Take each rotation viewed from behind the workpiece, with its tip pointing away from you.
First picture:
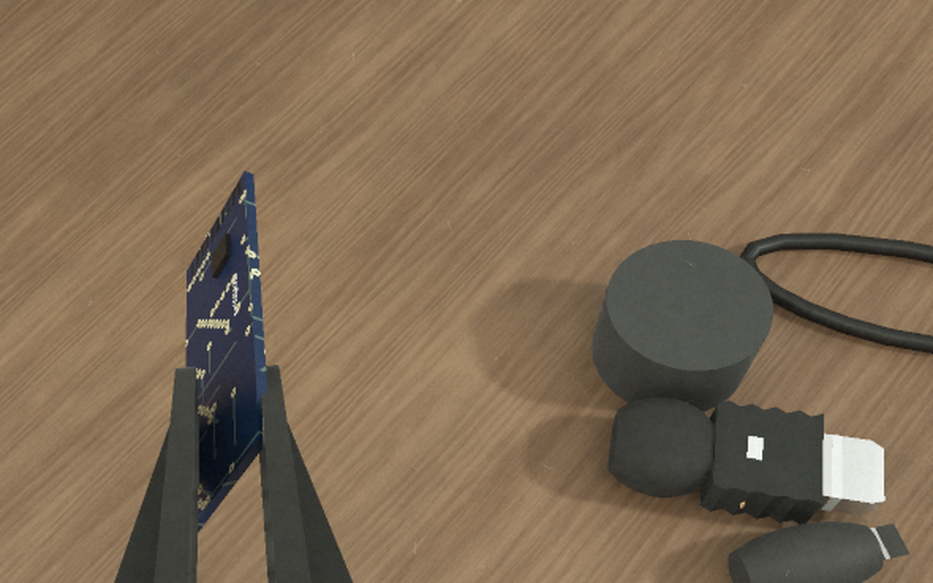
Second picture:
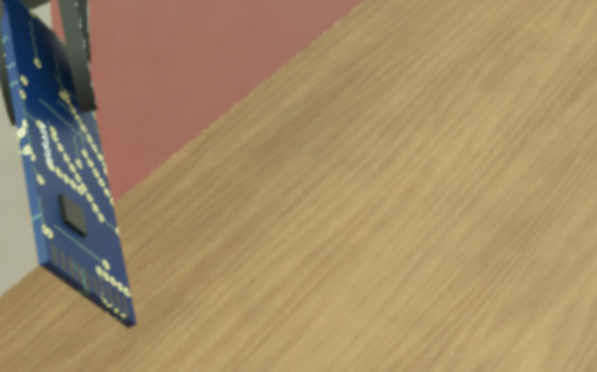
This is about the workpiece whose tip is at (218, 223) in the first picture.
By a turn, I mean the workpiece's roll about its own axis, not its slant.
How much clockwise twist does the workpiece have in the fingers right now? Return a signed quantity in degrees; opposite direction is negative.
+27

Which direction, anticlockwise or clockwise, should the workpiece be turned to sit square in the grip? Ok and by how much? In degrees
Anticlockwise, 27°
